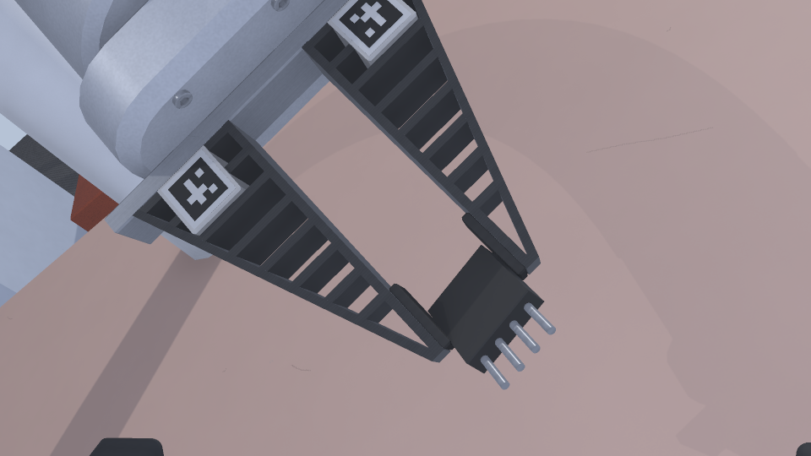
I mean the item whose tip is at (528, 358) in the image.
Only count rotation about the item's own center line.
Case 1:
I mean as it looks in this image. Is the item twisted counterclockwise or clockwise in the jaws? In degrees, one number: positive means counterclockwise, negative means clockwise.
9

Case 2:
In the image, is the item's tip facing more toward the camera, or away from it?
toward

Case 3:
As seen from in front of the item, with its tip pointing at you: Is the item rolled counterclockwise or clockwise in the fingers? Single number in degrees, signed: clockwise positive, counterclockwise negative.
-9

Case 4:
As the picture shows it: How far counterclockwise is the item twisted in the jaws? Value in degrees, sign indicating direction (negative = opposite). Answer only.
9
